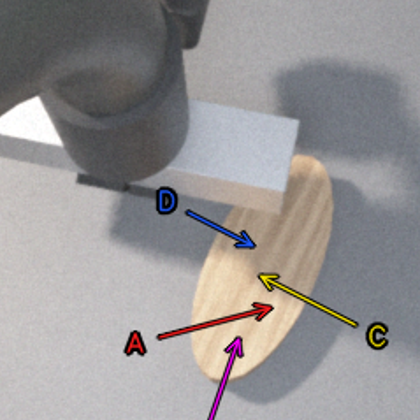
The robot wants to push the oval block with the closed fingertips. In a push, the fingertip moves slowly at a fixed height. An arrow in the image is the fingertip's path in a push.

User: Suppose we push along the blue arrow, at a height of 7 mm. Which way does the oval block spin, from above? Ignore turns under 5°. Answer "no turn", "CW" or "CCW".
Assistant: CW
